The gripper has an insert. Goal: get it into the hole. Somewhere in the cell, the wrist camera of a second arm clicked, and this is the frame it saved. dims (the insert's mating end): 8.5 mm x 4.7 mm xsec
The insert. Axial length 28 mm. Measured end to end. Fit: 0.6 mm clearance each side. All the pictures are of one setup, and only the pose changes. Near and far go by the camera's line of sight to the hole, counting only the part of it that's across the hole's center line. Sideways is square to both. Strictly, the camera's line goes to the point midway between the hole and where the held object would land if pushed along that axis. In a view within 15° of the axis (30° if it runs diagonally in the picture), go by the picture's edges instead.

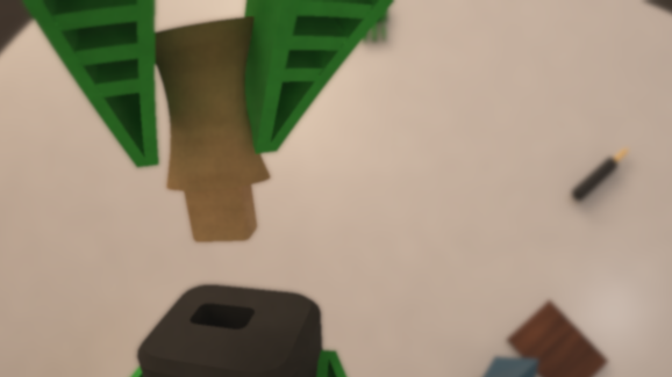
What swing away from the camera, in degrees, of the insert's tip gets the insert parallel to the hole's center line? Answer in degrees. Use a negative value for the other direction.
+3
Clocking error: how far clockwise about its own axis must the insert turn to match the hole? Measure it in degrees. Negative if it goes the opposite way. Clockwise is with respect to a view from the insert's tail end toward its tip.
+4
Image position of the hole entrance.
[222, 315]
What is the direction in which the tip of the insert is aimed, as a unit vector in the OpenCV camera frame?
[0.03, 0.86, 0.50]
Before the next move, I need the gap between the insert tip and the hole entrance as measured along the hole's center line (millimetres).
14.0 mm

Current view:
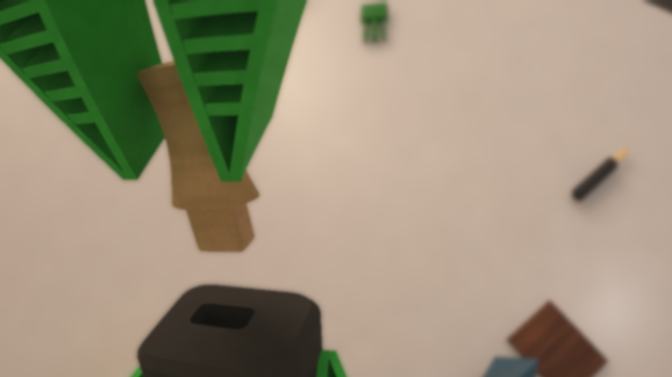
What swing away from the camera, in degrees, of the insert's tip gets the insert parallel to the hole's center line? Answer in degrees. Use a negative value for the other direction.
-2
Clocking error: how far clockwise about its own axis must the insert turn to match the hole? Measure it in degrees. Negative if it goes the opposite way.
-5
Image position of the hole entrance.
[222, 315]
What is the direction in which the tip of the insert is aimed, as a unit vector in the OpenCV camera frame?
[0.09, 0.80, 0.59]
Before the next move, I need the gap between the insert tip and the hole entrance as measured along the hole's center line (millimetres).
9.7 mm

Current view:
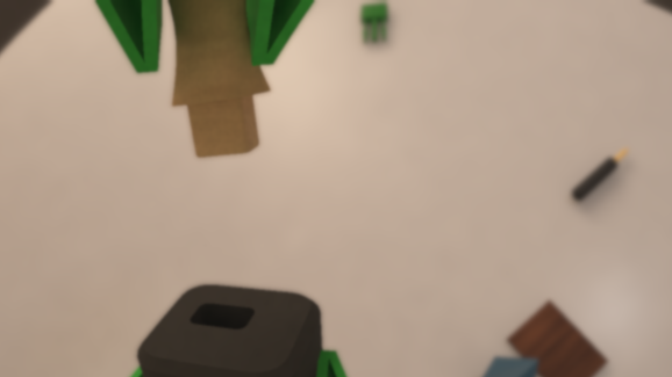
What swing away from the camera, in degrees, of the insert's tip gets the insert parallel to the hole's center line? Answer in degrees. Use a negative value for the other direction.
+2
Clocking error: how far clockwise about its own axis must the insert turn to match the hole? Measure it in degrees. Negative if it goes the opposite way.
-1
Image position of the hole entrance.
[222, 315]
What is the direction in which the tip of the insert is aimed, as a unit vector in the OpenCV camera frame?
[0.06, 0.85, 0.52]
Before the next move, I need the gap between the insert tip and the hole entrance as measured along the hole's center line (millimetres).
24.3 mm

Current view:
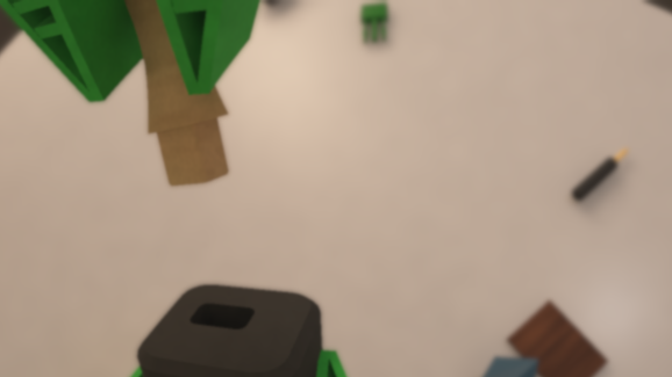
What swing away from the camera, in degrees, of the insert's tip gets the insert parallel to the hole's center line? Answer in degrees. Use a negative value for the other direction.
+8
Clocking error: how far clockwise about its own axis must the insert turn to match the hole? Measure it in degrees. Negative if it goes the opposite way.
-20
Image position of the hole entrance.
[222, 315]
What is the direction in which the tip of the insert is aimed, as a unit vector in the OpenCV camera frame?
[0.13, 0.89, 0.44]
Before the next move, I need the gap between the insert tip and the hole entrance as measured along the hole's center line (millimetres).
21.7 mm

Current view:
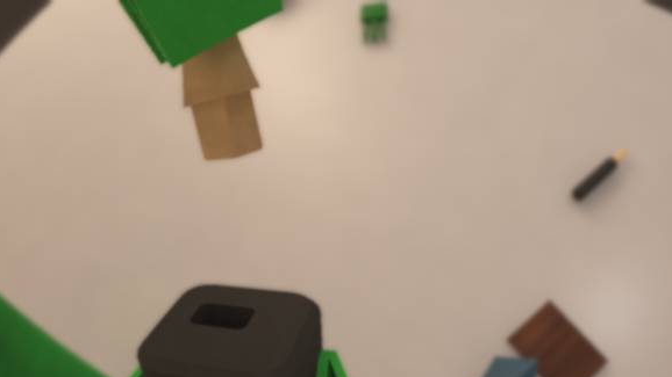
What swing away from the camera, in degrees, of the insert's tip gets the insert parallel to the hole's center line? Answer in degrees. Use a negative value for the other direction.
+8
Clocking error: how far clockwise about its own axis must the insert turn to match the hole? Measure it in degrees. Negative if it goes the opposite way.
-31
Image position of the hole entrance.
[222, 315]
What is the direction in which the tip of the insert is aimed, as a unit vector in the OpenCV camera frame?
[0.16, 0.88, 0.46]
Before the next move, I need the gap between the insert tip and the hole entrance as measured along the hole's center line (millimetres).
24.9 mm

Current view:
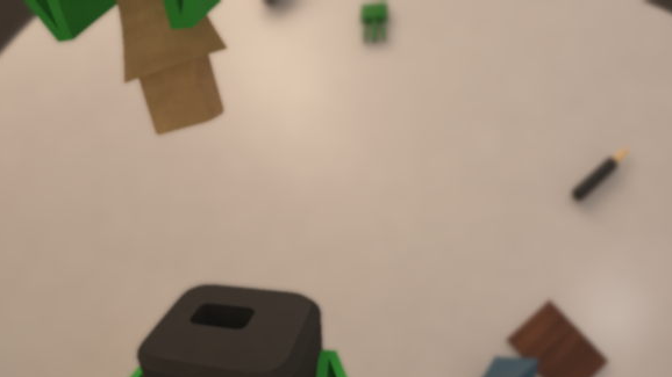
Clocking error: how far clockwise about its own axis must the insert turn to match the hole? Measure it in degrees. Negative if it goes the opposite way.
0
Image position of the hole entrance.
[222, 315]
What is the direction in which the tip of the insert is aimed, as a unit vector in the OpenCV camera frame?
[0.17, 0.82, 0.55]
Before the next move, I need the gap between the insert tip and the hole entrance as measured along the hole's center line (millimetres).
29.8 mm

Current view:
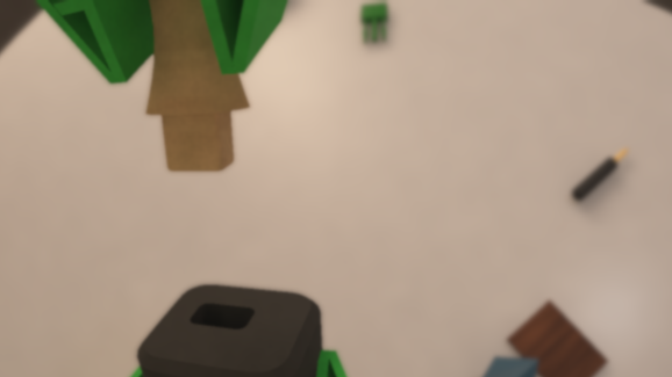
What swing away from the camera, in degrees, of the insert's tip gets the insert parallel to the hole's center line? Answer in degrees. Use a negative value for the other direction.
0
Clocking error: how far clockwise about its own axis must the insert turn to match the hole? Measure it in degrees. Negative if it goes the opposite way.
0
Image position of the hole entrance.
[222, 315]
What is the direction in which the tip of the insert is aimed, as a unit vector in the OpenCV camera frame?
[-0.04, 0.85, 0.52]
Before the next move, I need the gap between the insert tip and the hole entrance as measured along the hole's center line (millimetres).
23.6 mm

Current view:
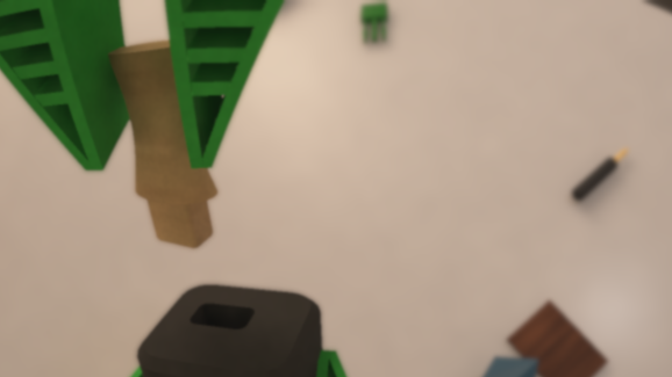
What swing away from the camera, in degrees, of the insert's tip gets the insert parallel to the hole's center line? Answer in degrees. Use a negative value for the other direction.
-6
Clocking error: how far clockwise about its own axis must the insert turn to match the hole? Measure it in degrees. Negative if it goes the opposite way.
-12
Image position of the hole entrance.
[222, 315]
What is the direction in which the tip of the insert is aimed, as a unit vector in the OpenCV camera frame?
[-0.02, 0.78, 0.62]
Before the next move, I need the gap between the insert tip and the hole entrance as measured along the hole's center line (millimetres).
12.2 mm
